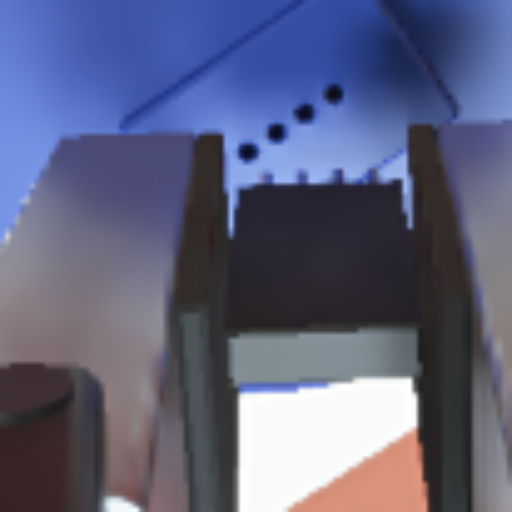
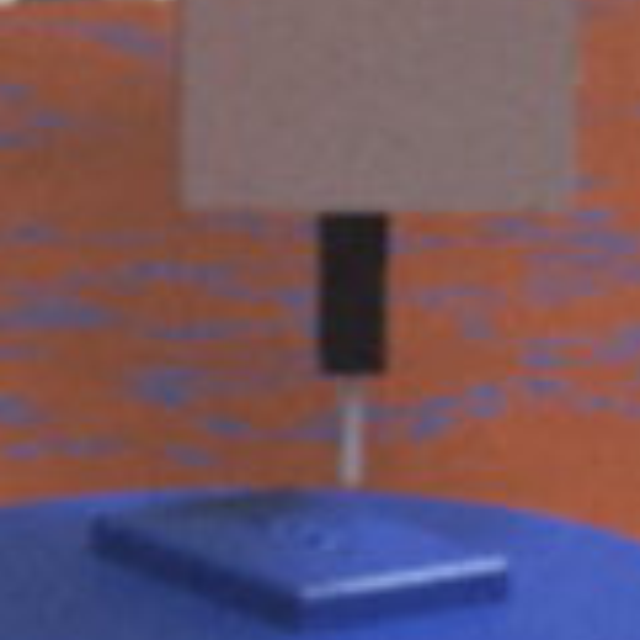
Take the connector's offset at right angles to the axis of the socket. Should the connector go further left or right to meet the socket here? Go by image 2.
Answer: left
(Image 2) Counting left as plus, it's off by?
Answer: -2.8 mm
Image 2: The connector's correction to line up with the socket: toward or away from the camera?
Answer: Toward
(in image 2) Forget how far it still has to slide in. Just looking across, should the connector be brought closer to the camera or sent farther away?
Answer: closer
